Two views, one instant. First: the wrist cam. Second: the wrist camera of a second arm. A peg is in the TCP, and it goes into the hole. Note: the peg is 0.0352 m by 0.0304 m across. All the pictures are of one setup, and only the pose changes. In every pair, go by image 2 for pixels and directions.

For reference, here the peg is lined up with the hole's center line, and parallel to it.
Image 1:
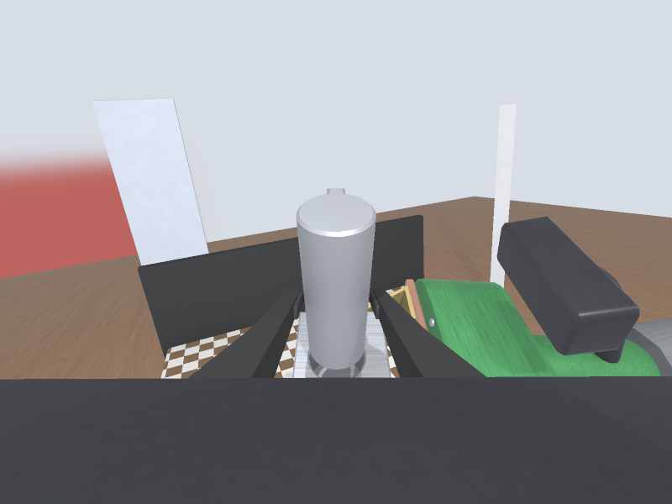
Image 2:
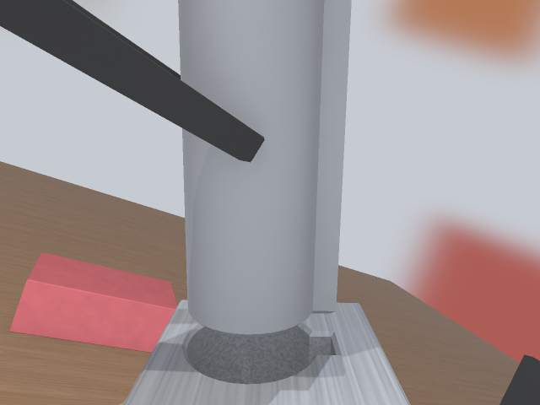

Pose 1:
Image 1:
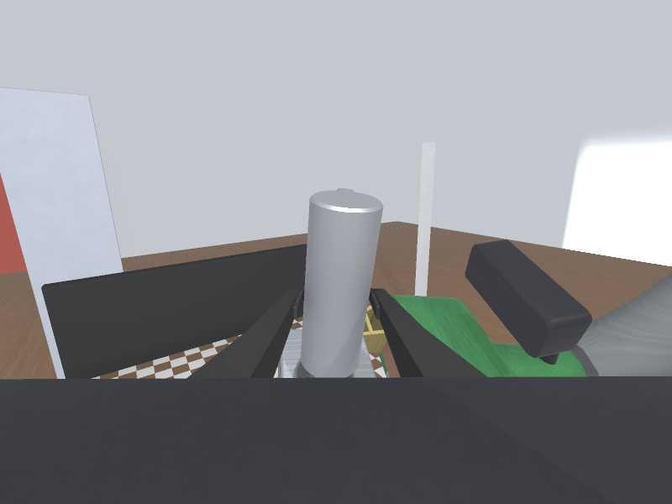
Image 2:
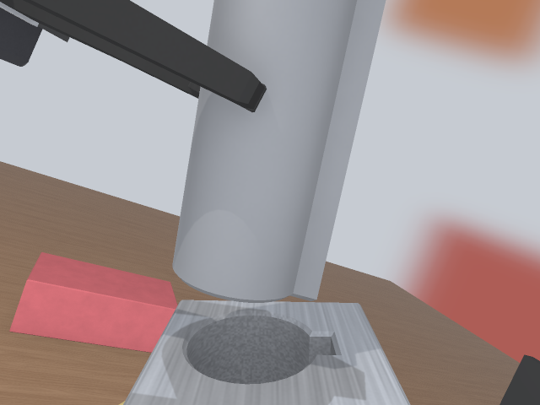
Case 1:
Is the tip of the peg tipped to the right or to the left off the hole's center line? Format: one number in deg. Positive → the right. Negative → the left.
-10

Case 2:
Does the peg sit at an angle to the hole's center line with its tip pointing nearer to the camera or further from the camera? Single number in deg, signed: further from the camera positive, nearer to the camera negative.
0

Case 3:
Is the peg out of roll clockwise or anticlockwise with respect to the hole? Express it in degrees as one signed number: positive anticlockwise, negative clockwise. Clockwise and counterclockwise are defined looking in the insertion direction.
-11

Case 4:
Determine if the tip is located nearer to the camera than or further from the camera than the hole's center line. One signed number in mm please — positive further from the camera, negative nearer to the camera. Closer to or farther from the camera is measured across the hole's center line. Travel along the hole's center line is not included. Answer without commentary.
0.6

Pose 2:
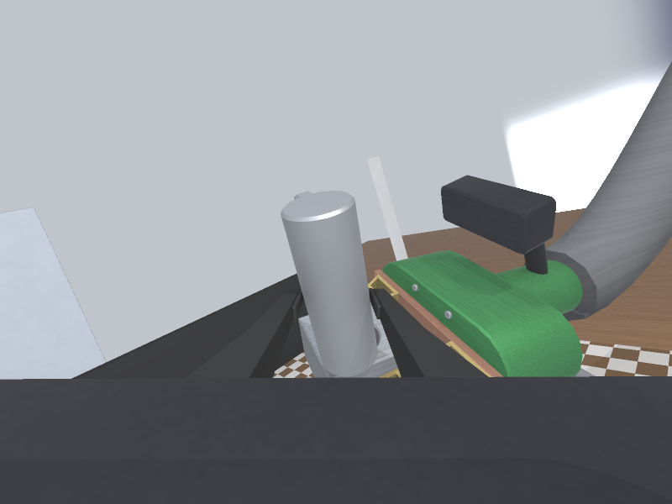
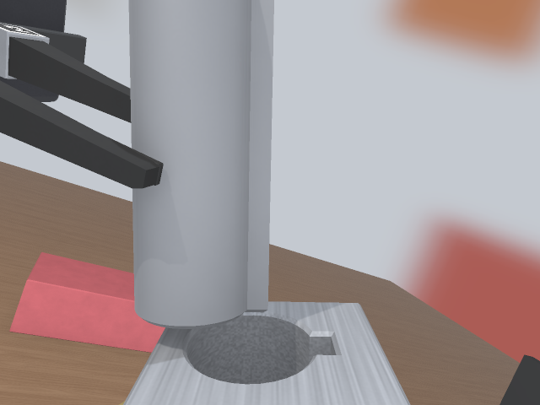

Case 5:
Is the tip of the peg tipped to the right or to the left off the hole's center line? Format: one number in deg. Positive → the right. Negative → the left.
-1

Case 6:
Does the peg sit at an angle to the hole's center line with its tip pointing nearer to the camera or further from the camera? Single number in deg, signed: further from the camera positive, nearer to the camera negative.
-5

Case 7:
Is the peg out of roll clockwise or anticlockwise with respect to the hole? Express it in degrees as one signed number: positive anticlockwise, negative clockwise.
1

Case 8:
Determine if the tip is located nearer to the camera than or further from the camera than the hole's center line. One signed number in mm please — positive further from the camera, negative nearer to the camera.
11.3

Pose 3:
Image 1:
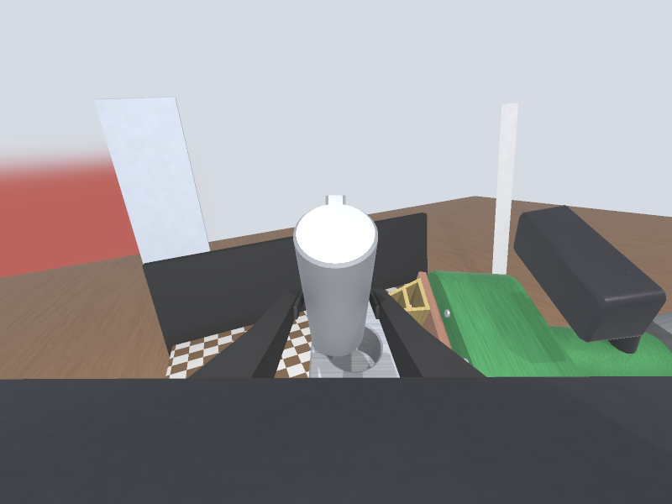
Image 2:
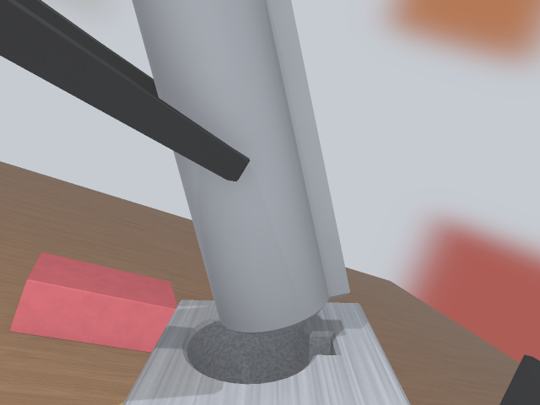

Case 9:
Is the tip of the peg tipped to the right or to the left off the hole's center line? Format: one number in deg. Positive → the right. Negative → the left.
14

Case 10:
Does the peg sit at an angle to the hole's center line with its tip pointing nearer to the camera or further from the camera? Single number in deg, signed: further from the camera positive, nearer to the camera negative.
-1

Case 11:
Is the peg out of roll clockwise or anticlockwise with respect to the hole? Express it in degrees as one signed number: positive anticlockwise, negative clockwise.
0

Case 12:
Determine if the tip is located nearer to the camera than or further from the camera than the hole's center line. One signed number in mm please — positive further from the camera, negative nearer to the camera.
9.1
